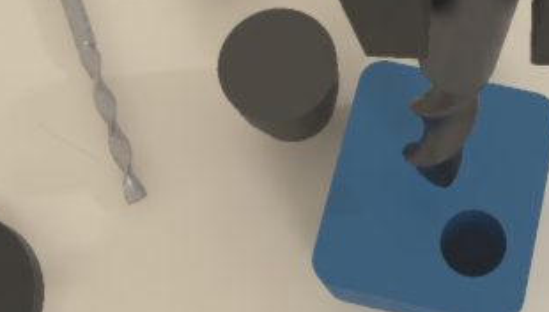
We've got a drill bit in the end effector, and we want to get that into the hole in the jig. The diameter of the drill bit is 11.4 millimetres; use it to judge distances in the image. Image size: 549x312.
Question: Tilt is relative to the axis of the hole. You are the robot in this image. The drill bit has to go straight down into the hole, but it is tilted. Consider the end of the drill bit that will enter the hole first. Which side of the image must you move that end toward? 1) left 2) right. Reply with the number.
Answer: 2
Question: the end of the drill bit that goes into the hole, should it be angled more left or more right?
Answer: right
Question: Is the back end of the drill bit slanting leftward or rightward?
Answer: It slants rightward.
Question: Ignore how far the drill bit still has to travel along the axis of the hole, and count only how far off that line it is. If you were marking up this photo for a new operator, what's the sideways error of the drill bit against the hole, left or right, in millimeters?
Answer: Left, 9 mm
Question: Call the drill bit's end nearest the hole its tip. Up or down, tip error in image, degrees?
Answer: Down 2°
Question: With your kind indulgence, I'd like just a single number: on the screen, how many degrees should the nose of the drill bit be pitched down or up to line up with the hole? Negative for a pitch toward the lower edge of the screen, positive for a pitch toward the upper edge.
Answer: +2°
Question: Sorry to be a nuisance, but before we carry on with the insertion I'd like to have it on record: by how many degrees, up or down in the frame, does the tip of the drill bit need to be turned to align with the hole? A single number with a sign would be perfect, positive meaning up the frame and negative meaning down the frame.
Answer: +2°
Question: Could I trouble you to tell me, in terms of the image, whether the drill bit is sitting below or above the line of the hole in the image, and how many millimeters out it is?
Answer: Above, 14 mm
